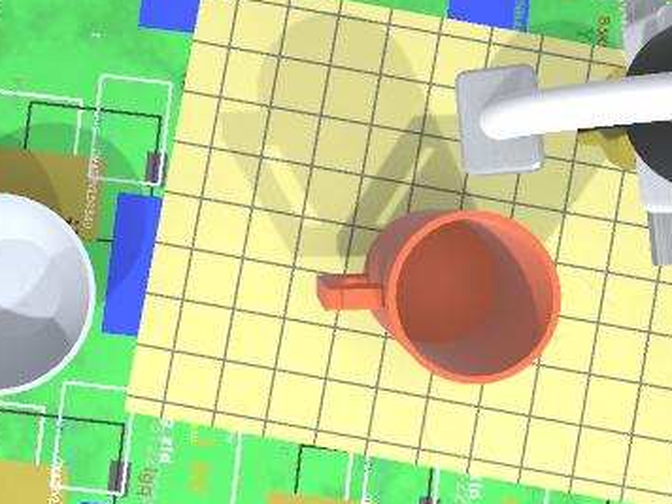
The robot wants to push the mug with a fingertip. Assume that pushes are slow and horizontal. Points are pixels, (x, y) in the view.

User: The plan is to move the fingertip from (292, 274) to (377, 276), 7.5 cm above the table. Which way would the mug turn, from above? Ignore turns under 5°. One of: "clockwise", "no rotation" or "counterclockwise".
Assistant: no rotation
